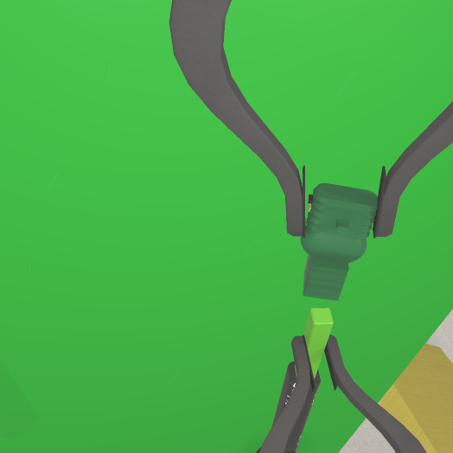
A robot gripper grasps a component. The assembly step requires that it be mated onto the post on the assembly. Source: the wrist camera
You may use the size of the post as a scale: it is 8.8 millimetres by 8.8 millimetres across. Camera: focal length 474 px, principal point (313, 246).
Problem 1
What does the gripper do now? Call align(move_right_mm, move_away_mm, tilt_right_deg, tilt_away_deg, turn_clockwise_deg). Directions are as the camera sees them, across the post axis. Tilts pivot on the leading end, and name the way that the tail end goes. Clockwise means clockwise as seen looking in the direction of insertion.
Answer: align(3.8, 12.7, 0, 0, -12)
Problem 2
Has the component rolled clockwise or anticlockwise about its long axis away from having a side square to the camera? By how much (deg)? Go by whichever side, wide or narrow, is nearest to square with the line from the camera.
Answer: anticlockwise, 11°
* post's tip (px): (322, 315)
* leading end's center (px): (320, 285)
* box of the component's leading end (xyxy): [302, 270, 338, 301]
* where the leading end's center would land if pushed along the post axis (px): (306, 335)
